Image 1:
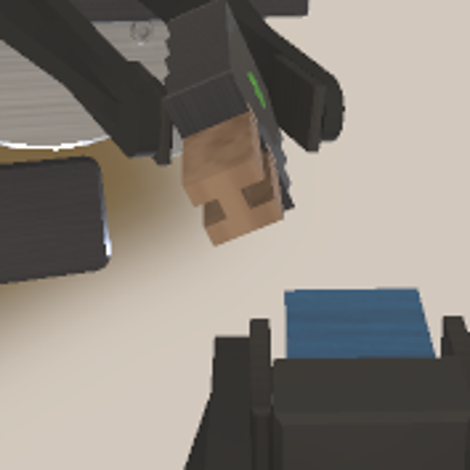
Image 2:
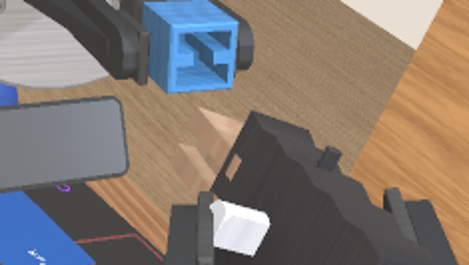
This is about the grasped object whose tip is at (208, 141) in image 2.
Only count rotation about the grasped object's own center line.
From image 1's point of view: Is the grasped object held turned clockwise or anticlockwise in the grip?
anticlockwise
